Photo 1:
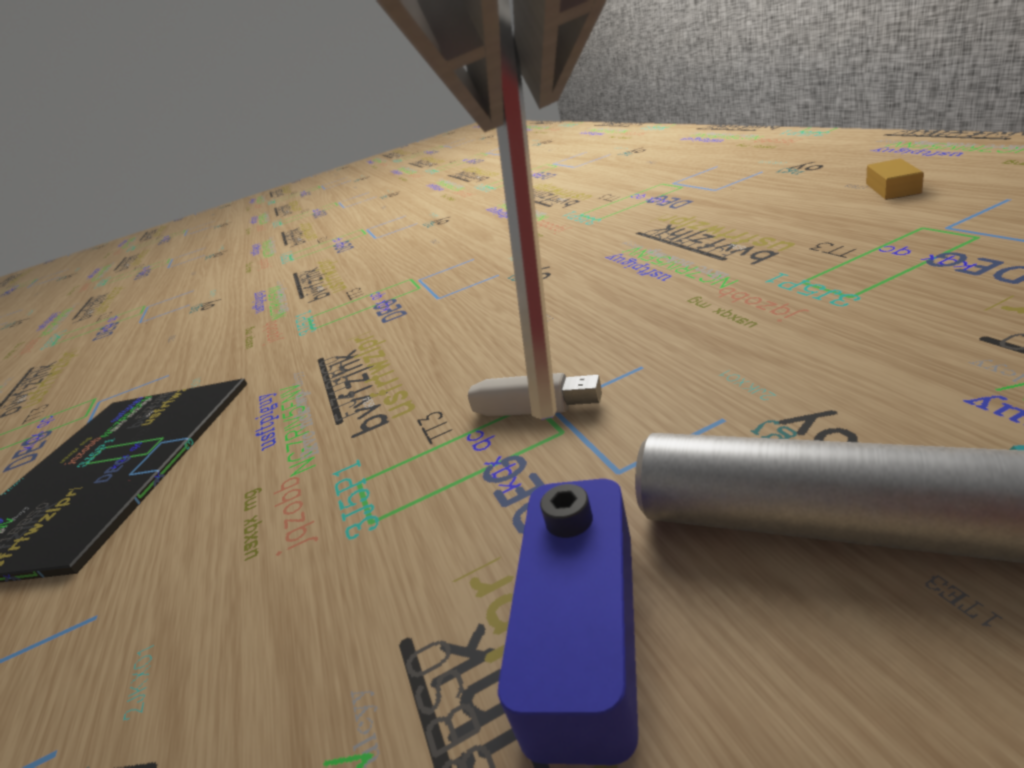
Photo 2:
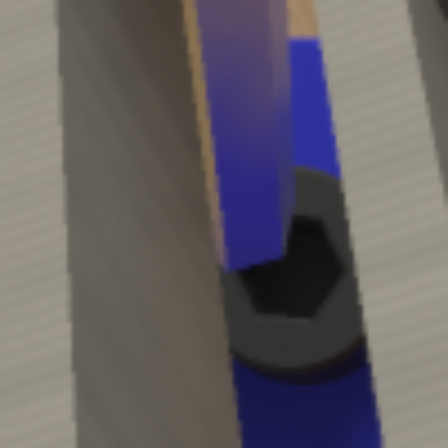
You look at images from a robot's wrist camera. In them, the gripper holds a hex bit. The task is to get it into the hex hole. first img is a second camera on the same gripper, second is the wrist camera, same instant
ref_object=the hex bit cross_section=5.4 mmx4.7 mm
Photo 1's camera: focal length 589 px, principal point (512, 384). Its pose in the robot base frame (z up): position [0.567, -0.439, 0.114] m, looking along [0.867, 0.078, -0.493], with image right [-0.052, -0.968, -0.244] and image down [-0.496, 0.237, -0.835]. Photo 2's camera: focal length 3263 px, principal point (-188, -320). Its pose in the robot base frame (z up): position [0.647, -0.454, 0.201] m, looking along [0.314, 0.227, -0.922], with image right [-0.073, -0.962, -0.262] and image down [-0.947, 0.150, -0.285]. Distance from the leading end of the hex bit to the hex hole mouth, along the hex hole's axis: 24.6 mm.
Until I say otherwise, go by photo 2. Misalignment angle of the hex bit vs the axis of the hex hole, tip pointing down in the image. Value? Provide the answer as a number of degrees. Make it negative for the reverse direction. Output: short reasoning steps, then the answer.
Tip at (240, 219)
30 mm back along its center line: (221, 26)
If it were straight, that would be at (132, 116)
The difference has a component of 88.2 px up in the image
At about 25.38 px/mm, that's 88.2 / 25.38 = 3.5 mm
Its back end leans asin(3.5 / 30) = 7° that way, so its tip points down in the image
Answer: 7
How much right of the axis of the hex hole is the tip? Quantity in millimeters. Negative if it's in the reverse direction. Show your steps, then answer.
Tip at (240, 219), hex hole at (287, 268)
Gap along the axis ≈ 24.6 mm
Pushed straight in, it lands at (304, 279)
Its miss has a component of 16.7 px right
Scale that way ≈ 18.41 px/mm
Offset = 16.7 / 18.41 = 0.9 mm
Answer: 0.9
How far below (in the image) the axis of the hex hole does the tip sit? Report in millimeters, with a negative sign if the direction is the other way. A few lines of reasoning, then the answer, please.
Tip at (240, 219), hex hole at (287, 268)
Gap along the axis ≈ 24.6 mm
Pushed straight in, it lands at (304, 279)
Its miss has a component of 11.8 px down in the image
Scale that way ≈ 18.54 px/mm
Offset = 11.8 / 18.54 = 0.6 mm
Answer: 0.6
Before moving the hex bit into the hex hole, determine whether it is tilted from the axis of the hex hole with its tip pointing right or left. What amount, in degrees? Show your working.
Tip at (240, 219)
30 mm back along its center line: (221, 26)
If it were straight, that would be at (132, 116)
The difference has a component of 90.6 px right
At about 25.45 px/mm, that's 90.6 / 25.45 = 3.6 mm
Its back end leans asin(3.6 / 30) = 7° that way, so its tip points left
Answer: left, 7 degrees
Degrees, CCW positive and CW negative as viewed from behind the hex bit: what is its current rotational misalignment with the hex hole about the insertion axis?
23°
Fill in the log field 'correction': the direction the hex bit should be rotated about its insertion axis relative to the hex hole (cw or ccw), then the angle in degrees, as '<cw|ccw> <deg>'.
cw 23
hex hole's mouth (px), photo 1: (563, 499)
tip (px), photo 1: (544, 414)
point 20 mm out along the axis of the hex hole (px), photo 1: (544, 430)
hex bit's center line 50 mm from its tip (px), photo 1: (515, 161)
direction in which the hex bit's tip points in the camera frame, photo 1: [0.12, 0.91, 0.40]
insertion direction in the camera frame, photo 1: [0.24, 0.84, 0.49]
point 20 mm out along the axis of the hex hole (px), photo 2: (235, 219)
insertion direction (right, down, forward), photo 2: [0.26, 0.29, 0.92]
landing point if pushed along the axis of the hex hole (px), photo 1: (567, 500)
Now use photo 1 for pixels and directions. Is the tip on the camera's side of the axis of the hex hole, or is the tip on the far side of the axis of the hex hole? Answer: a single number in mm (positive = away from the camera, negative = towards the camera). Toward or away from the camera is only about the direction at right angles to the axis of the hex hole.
-0.7
